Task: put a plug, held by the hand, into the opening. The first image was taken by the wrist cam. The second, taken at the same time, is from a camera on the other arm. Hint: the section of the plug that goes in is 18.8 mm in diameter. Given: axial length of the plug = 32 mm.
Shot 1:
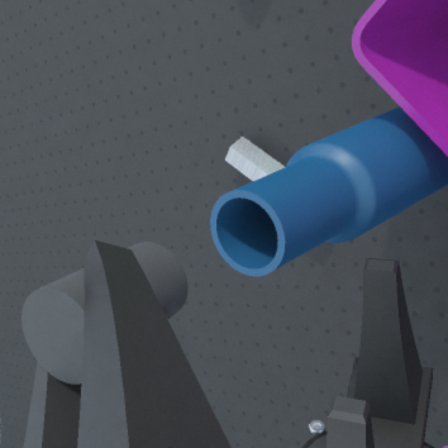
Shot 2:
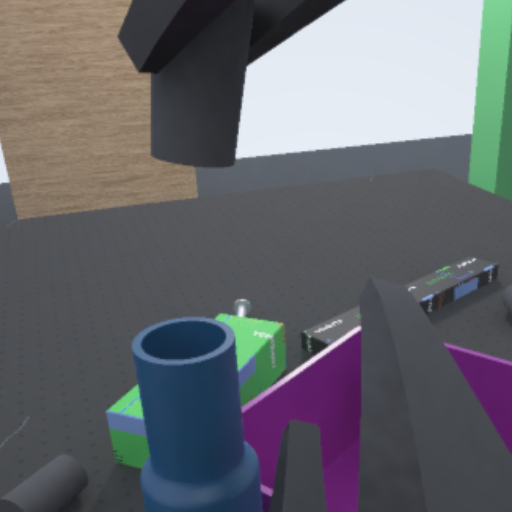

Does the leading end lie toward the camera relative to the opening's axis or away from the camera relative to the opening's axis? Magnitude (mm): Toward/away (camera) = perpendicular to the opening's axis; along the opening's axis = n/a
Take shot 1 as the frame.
7 mm toward
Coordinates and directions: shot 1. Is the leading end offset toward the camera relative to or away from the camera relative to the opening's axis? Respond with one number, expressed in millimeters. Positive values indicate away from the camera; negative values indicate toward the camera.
-7
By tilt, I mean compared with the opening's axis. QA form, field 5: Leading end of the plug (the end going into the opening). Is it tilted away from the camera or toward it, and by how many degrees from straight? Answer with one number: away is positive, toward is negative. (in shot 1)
9°
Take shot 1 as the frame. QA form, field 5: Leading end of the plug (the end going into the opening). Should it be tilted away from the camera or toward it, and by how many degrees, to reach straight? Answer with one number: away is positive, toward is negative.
-9°
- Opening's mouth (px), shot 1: [245, 233]
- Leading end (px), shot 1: [153, 279]
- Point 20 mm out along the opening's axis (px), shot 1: [195, 258]
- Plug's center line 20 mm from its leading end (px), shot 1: [97, 313]
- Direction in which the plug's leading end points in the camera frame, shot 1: [0.66, -0.32, 0.68]
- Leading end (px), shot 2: [193, 158]
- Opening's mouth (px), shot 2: [183, 339]
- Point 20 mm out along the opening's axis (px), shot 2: [173, 259]
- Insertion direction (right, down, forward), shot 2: [0.02, 0.89, 0.46]
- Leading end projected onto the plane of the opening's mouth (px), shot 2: [211, 329]
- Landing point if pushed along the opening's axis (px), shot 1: [265, 224]
